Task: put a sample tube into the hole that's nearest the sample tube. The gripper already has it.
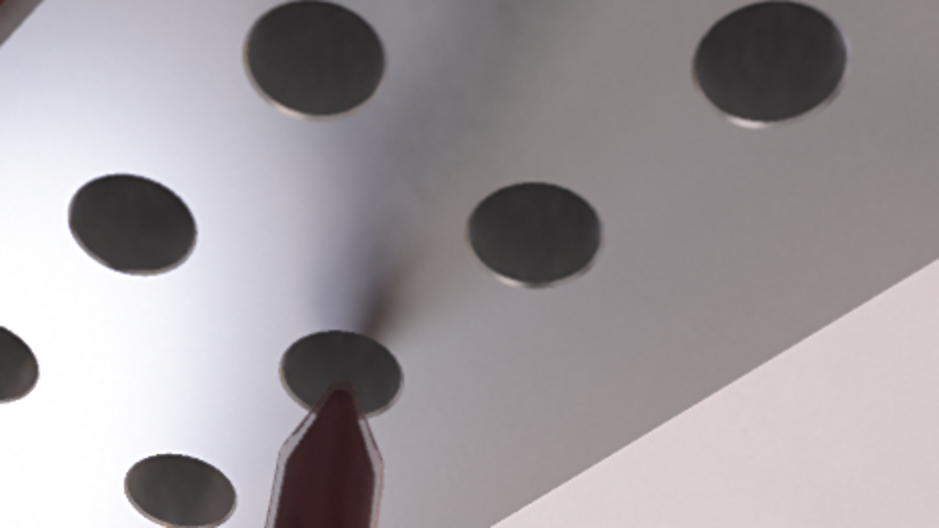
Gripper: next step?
It's lined up and straight, so slide it straight in.
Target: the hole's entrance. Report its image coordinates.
[341, 376]
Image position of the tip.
[342, 389]
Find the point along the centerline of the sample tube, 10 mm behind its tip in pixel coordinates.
[326, 495]
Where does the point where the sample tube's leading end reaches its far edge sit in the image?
[341, 397]
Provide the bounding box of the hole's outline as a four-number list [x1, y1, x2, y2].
[282, 333, 400, 418]
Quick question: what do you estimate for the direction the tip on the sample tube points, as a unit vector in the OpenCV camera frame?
[0.13, -0.53, 0.84]
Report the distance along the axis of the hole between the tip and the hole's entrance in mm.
1.3 mm
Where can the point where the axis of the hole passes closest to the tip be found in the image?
[339, 388]
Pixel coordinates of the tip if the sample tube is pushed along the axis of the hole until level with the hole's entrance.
[344, 377]
